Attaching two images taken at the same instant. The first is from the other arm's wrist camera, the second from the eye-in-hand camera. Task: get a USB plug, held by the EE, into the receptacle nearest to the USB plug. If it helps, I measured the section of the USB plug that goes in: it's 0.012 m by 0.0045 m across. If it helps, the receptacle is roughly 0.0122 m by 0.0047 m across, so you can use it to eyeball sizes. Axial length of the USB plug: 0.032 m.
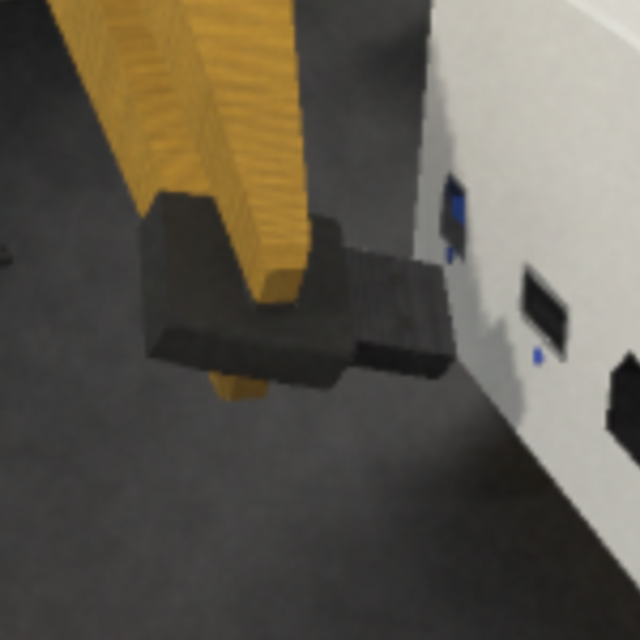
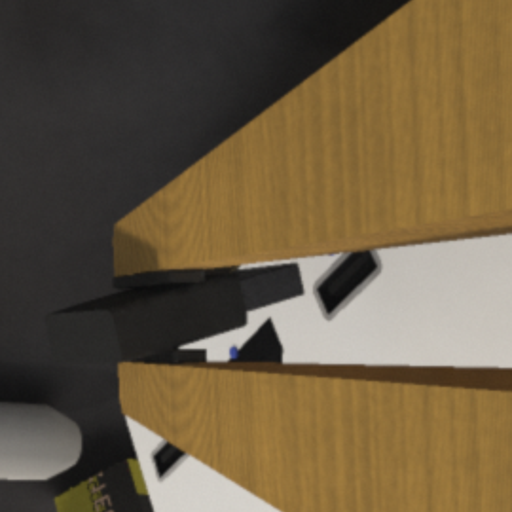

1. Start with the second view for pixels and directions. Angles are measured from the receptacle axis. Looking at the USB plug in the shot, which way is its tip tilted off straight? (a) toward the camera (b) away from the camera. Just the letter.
b

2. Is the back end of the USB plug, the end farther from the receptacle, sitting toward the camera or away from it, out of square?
Toward the camera

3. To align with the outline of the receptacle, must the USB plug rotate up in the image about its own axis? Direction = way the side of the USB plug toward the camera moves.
Yes

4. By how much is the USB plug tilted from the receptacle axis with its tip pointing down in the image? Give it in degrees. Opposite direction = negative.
-12

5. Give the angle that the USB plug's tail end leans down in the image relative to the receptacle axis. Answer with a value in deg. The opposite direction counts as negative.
12
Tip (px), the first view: (442, 322)
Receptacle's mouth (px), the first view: (544, 311)
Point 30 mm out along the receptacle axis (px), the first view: (268, 327)
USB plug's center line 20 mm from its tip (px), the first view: (262, 291)
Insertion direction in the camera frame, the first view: [0.95, -0.03, 0.31]
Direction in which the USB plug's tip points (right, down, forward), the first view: [0.90, 0.18, 0.40]
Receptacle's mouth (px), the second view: (346, 278)
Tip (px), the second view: (271, 281)
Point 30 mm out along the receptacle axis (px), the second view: (154, 283)
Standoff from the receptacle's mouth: 12 mm
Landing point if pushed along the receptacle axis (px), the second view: (342, 279)
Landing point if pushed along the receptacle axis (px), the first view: (546, 316)
